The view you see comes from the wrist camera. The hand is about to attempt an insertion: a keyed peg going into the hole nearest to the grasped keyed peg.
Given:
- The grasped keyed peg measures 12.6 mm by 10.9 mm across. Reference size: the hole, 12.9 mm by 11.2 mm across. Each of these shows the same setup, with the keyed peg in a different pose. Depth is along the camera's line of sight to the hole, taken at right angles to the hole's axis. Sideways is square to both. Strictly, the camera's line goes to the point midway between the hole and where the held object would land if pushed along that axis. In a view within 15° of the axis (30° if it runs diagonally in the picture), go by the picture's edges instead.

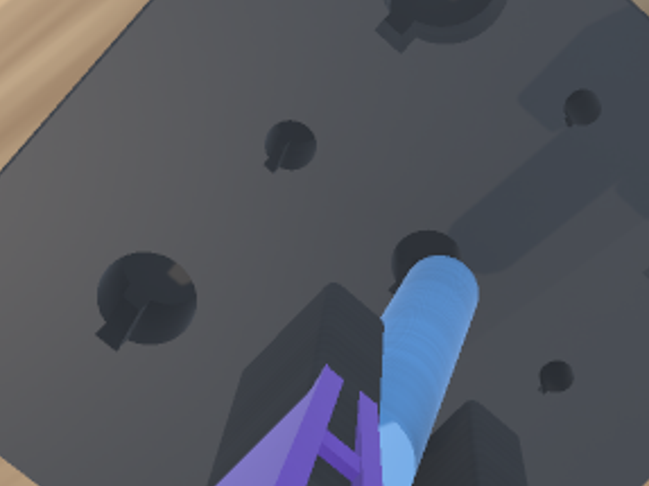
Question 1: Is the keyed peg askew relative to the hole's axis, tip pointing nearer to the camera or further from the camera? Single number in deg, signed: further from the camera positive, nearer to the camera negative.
+7
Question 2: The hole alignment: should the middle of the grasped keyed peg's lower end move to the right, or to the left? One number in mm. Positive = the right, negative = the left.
-1.8
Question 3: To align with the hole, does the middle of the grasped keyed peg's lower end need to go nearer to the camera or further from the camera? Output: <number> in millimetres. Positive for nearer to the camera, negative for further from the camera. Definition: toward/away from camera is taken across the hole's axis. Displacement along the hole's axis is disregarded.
-0.4
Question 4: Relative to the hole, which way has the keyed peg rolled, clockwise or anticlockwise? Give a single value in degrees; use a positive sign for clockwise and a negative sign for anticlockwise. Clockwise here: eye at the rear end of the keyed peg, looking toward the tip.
0
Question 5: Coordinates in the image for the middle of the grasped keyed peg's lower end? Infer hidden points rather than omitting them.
(440, 292)
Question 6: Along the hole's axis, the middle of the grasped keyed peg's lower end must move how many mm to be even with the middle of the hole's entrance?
11.5 mm

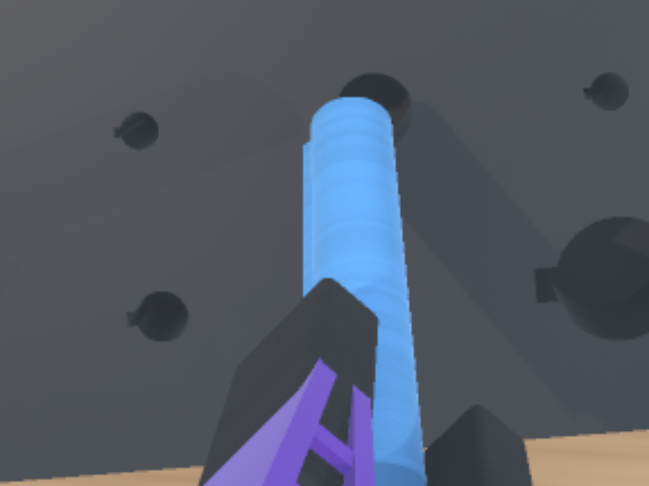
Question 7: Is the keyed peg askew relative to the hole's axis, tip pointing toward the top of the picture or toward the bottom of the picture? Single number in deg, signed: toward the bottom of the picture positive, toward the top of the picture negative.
-33
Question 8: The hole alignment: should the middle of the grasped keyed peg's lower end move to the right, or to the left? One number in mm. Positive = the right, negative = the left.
+2.9
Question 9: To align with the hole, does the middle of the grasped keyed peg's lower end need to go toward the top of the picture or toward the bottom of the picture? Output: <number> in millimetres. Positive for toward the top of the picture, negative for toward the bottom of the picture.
+0.5
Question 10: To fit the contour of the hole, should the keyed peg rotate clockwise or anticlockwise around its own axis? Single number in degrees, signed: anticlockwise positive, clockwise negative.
-31
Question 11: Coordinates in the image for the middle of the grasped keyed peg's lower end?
(351, 127)
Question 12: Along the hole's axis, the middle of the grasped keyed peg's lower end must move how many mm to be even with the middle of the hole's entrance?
Can't tell exactly from nearly end-on: roughly 0 to 13 mm. A side view would help.

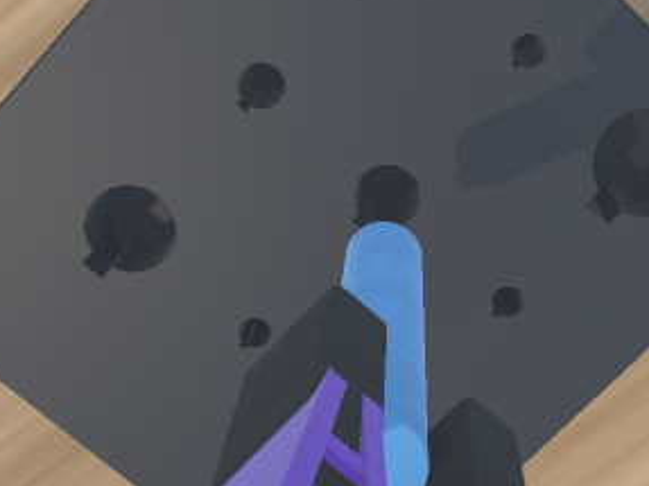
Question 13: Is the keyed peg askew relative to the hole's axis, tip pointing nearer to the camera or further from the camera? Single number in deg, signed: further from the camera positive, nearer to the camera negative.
0
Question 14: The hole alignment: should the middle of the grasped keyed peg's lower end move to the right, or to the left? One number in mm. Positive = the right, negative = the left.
0.0
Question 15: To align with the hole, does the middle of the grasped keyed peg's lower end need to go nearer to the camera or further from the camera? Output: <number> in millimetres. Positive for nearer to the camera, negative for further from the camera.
0.0
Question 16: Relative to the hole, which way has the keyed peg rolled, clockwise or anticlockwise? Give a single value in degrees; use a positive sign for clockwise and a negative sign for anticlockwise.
0
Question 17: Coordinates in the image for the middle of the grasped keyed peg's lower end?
(383, 257)
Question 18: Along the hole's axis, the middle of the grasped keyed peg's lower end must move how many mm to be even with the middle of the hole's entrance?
26.8 mm

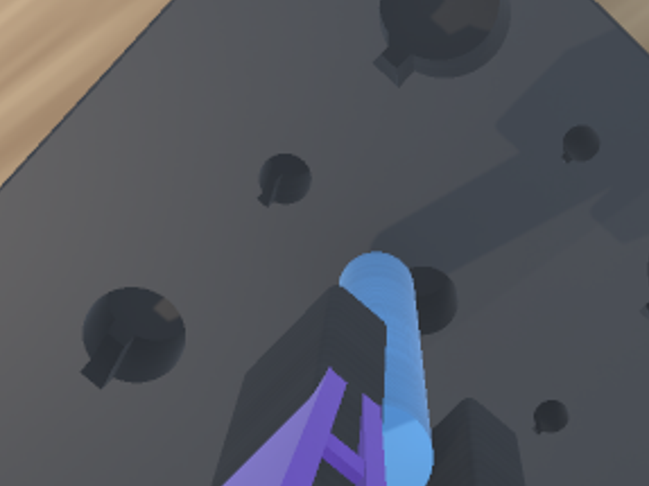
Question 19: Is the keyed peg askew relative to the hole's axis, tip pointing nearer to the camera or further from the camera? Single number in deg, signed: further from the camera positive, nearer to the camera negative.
+4
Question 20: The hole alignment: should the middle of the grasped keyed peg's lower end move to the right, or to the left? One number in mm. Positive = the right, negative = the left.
+6.7
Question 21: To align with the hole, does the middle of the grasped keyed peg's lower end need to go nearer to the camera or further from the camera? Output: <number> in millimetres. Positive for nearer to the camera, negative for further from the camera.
-5.3
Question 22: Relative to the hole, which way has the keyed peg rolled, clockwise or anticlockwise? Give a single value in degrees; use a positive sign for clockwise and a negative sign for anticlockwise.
+2
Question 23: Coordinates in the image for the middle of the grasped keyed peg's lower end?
(376, 288)
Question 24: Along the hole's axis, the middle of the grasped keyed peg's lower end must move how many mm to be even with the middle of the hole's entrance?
7.2 mm

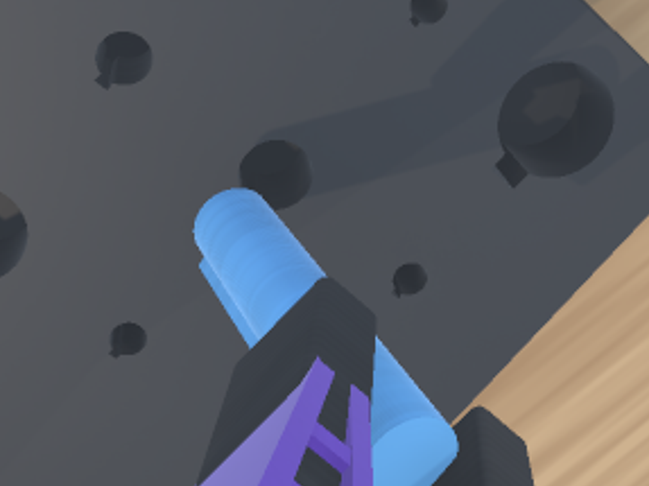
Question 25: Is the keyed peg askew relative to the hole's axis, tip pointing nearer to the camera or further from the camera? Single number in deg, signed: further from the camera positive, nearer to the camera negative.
-7
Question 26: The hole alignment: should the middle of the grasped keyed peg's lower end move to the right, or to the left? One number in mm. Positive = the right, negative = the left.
+7.3
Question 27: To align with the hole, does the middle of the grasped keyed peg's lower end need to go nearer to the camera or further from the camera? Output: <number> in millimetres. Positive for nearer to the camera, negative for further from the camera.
+0.9
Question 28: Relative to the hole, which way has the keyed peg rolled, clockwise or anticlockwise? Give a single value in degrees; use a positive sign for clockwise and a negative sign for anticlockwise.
-11
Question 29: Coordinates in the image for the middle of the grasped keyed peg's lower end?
(232, 224)
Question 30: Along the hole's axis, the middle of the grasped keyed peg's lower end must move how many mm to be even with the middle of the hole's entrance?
12.7 mm

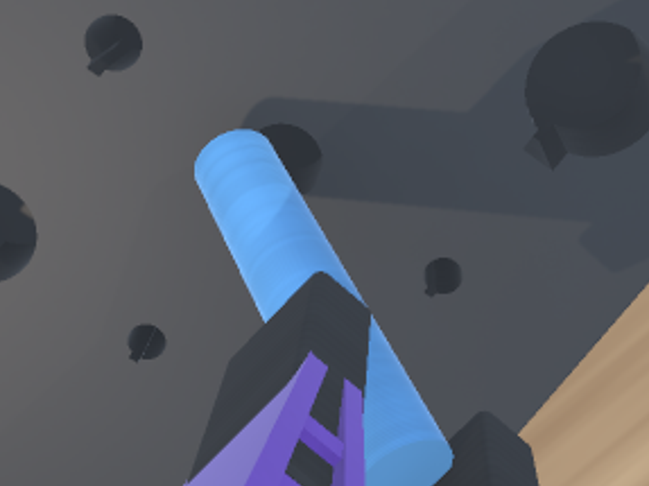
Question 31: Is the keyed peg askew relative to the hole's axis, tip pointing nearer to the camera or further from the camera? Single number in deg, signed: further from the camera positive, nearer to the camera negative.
-9
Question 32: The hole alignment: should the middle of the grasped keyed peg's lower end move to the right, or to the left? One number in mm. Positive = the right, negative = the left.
+5.9
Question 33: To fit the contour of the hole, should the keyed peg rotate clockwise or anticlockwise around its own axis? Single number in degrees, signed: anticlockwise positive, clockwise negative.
-25
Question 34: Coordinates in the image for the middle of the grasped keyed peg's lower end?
(234, 163)
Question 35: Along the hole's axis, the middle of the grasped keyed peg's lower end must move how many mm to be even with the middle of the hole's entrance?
5.7 mm

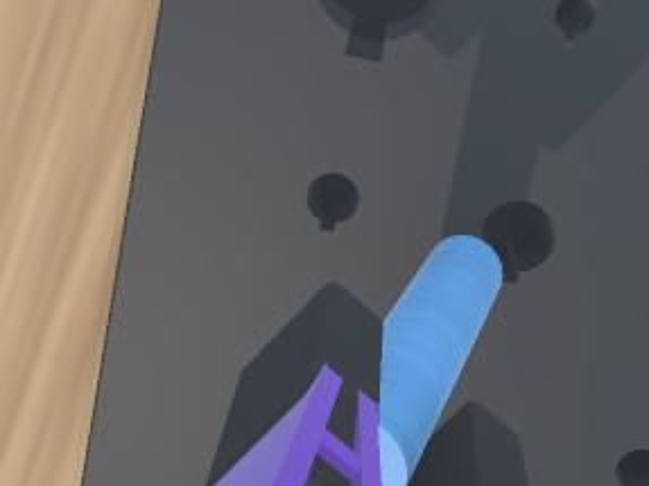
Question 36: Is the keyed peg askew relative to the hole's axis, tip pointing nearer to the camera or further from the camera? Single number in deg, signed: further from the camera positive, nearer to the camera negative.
+5
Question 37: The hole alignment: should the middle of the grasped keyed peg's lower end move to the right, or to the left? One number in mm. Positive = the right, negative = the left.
+8.6
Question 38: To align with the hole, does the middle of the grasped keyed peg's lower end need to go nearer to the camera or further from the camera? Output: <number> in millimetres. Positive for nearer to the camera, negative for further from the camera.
+0.8
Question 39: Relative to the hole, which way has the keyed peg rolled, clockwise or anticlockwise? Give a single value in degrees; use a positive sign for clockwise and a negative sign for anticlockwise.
+10
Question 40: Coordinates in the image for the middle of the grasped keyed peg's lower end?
(464, 271)
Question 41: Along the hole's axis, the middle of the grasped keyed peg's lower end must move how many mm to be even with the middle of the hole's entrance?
7.3 mm

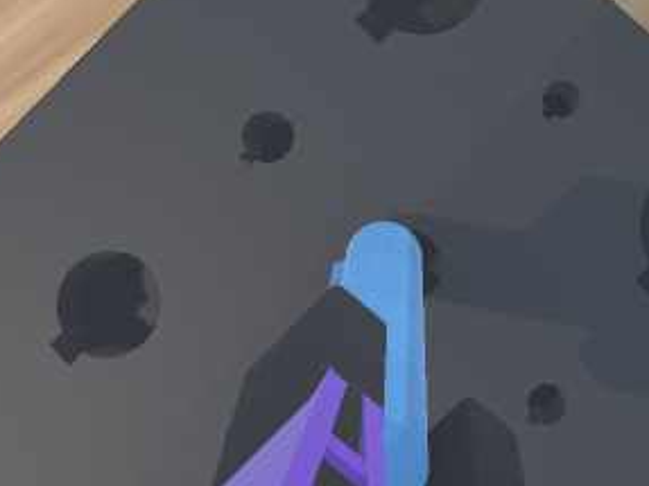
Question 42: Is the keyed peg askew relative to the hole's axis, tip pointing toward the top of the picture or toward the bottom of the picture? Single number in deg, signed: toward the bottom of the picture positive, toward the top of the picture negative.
-21
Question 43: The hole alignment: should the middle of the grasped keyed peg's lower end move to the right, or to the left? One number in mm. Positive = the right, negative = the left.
+2.7
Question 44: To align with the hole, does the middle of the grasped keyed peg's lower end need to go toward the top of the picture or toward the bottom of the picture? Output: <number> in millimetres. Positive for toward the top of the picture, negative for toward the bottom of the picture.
-1.5
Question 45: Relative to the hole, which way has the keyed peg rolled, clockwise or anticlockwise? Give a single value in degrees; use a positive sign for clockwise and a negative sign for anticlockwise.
+29
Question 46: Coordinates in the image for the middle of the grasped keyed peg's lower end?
(383, 257)
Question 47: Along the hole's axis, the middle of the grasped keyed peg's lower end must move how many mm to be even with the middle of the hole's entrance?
Can't tell exactly from nearly end-on: roughly 0 to 6 mm. A side view would help.
